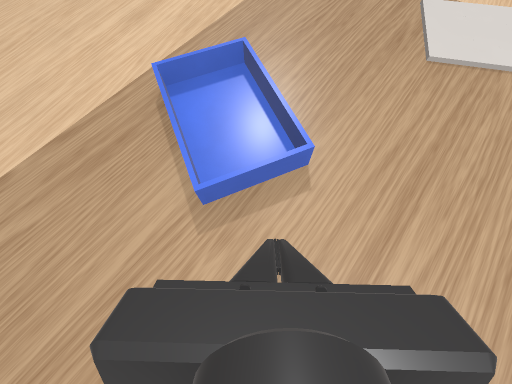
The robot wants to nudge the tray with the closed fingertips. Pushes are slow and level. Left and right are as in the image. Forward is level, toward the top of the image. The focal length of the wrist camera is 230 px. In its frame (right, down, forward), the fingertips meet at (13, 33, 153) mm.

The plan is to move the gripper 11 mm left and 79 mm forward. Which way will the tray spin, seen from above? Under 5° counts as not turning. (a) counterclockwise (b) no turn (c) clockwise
a
